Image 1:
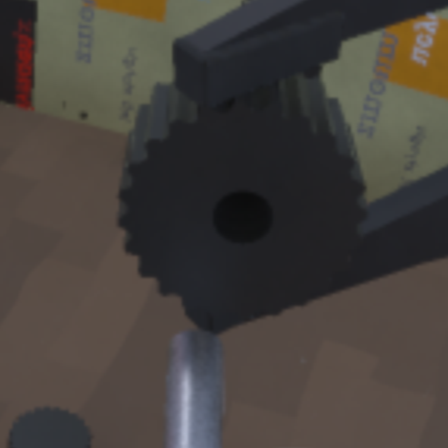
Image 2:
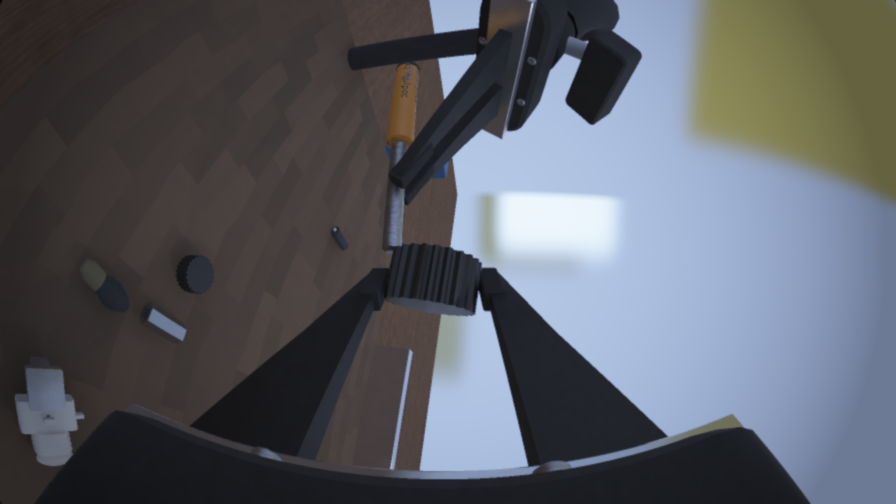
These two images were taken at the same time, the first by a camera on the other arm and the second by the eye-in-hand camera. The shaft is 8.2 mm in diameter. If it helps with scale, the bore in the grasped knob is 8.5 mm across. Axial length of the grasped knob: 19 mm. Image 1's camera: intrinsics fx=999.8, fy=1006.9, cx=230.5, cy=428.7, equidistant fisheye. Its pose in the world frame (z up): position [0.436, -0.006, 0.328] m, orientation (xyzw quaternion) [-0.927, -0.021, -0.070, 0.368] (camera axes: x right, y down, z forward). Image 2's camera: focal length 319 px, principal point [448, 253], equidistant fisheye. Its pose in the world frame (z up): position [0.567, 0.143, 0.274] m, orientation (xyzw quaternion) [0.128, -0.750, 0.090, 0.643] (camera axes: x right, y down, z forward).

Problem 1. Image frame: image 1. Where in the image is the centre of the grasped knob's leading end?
[242, 217]
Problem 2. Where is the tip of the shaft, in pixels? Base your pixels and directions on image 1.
[196, 340]
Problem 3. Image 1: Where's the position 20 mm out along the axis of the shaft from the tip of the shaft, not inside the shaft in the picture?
[199, 251]
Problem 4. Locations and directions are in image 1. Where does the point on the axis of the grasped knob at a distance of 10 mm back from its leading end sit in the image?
[241, 183]
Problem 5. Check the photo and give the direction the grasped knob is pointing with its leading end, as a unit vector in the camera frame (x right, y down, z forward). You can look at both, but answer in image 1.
[0.01, 0.67, -0.74]
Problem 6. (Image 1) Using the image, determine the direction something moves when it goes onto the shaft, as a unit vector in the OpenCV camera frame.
[0.00, 0.78, -0.62]
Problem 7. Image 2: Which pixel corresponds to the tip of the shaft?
[391, 252]
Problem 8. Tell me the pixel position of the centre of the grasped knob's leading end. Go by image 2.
[437, 259]
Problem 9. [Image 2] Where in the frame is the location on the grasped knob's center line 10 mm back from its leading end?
[433, 283]
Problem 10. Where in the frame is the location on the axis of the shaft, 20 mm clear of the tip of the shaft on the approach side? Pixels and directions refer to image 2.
[389, 299]
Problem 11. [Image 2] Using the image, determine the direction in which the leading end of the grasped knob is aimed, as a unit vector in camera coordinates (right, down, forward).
[0.15, -0.94, 0.30]
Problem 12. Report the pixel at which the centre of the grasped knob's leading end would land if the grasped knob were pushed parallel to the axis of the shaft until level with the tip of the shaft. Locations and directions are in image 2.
[437, 247]
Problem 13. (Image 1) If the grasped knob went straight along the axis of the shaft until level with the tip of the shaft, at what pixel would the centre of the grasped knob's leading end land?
[243, 241]
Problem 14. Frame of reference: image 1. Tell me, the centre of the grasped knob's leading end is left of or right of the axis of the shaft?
Right
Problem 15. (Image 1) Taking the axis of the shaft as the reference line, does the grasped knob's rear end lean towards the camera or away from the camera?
Away
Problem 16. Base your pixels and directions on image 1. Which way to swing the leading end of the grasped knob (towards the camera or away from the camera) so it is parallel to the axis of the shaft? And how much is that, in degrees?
9° away
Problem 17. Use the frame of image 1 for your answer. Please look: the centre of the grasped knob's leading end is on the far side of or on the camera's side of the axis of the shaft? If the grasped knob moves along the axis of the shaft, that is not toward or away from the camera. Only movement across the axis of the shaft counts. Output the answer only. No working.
Camera's side
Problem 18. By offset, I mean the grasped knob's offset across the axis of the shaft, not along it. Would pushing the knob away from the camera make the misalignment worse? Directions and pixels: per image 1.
No
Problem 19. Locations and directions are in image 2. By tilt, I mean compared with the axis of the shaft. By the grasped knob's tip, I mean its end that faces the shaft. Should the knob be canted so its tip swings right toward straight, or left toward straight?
Left
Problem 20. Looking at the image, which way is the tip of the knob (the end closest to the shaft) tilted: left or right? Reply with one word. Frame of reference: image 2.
right
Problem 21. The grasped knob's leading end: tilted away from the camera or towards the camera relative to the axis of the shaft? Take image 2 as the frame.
Towards
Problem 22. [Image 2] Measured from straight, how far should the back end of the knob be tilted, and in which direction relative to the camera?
2°, toward the camera
